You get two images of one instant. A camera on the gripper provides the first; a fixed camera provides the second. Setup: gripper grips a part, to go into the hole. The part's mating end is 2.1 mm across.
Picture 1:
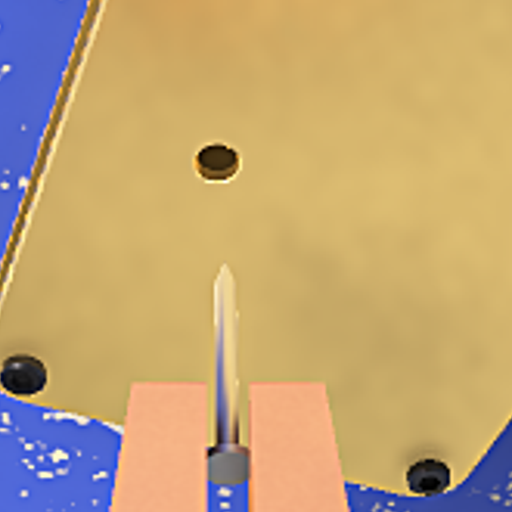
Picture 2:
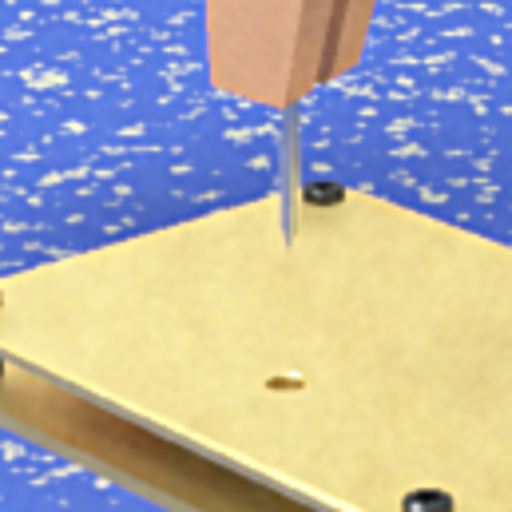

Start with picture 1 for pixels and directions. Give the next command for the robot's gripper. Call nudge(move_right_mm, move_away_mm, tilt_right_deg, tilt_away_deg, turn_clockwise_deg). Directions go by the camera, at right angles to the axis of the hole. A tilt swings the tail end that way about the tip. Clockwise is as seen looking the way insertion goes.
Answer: nudge(-0.7, -0.5, 0, -2, 0)
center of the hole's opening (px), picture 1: (217,164)
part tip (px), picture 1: (224,263)
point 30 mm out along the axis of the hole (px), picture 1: (218,361)
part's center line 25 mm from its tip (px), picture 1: (227,454)
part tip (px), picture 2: (289,253)
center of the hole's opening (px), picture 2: (285,383)
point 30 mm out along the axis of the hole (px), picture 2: (280,132)
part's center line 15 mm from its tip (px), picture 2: (290,126)
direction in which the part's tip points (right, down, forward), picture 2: [-0.01, 0.89, 0.45]
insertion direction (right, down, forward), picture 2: [0.02, 0.90, 0.44]
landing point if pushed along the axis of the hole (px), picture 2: (292,381)
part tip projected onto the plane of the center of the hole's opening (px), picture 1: (223,167)
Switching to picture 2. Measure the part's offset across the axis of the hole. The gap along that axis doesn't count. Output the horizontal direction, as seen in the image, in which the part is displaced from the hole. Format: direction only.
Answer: right
